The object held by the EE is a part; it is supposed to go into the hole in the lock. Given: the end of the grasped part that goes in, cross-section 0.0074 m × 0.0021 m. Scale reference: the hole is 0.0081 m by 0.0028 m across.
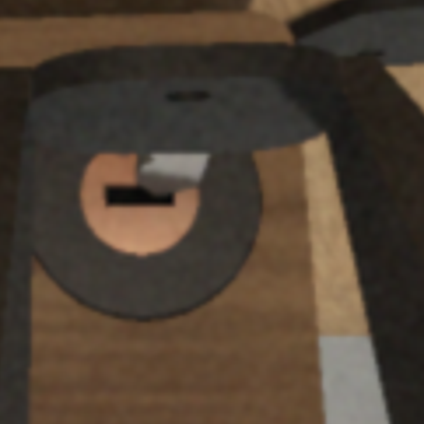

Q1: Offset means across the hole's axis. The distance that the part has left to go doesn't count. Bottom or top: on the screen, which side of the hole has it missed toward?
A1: top

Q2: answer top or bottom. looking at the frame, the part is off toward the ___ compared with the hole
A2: top

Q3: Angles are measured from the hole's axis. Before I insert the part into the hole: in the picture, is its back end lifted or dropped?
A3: Lifted

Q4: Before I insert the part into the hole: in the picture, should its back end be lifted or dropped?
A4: Dropped

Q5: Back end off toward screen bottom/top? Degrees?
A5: Toward screen top, 3°

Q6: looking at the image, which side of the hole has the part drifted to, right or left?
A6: right
